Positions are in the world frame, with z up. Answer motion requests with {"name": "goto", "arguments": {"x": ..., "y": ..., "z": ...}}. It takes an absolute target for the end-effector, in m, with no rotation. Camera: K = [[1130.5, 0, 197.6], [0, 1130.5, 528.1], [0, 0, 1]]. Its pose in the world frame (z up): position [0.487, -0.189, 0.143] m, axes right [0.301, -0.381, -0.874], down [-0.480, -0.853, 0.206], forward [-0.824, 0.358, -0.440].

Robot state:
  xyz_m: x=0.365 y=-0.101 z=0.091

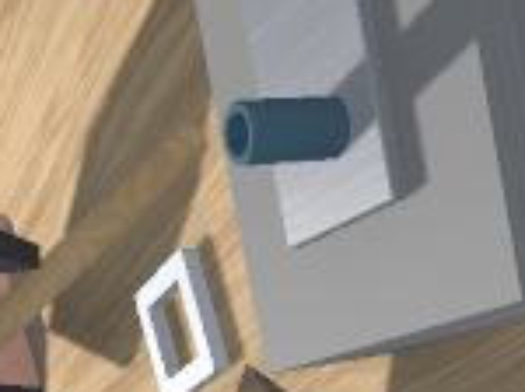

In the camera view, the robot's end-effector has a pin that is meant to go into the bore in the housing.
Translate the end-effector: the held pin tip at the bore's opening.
{"name": "goto", "arguments": {"x": 0.366, "y": -0.101, "z": 0.084}}
